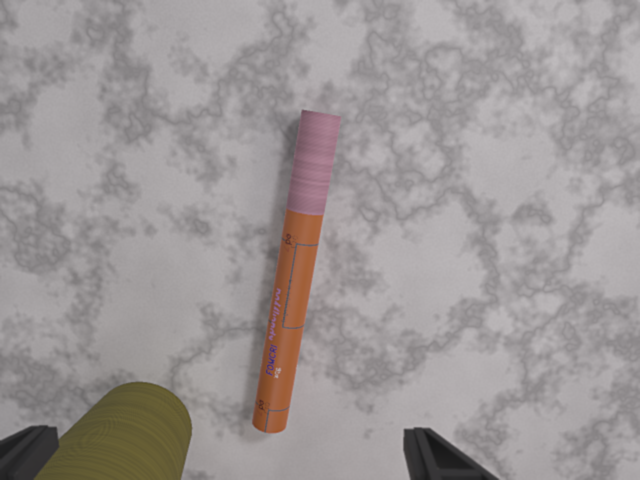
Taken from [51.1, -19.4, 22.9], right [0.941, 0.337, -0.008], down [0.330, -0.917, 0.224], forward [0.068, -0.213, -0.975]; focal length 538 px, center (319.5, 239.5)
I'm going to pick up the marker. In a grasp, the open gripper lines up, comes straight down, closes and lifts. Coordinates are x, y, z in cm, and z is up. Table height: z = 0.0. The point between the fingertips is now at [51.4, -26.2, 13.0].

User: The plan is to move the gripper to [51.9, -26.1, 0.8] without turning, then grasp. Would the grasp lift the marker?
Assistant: Yes.
